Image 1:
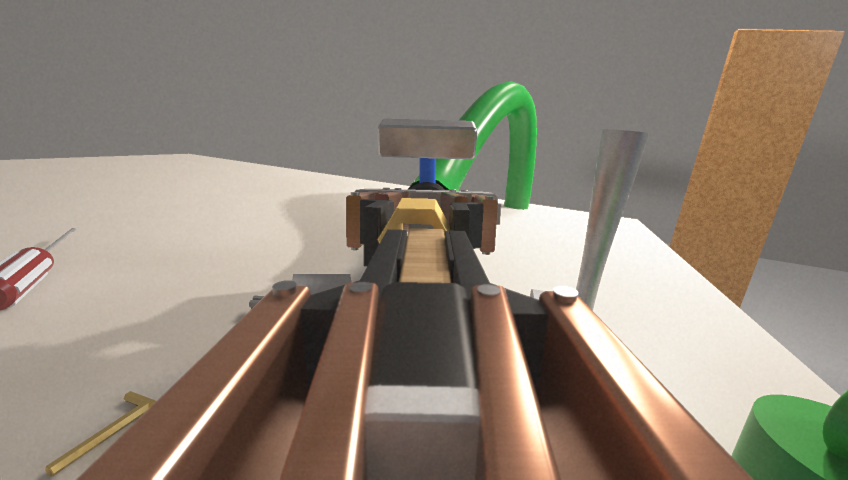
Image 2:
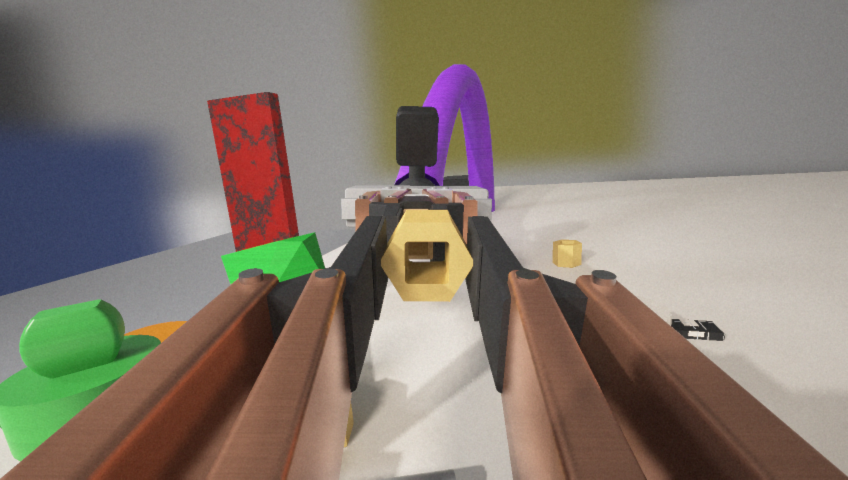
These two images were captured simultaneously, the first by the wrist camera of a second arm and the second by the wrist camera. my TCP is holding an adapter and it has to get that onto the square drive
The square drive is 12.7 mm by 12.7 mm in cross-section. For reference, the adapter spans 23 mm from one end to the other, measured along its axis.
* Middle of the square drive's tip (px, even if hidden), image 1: [425, 243]
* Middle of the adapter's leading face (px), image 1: [415, 241]
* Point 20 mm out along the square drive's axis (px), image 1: [425, 228]
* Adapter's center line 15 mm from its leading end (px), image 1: [417, 231]
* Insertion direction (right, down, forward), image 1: [-0.01, 0.31, -0.95]
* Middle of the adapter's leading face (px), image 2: [426, 243]
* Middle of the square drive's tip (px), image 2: [415, 243]
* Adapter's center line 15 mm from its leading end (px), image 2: [426, 255]
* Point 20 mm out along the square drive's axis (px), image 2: [415, 257]
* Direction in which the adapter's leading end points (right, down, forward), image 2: [0.01, -0.24, 0.97]
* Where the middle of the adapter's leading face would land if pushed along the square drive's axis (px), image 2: [426, 242]
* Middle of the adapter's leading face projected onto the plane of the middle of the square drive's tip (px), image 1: [415, 242]
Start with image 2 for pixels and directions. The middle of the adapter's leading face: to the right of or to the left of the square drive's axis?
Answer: Right
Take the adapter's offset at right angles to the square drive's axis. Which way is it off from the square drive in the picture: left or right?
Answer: Right
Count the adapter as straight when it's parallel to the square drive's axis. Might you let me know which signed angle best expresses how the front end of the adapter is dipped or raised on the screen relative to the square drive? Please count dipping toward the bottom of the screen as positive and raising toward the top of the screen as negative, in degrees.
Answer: -2.3°
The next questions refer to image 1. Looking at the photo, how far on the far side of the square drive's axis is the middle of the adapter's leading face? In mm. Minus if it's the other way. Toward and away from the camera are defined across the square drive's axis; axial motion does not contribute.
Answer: -0.2
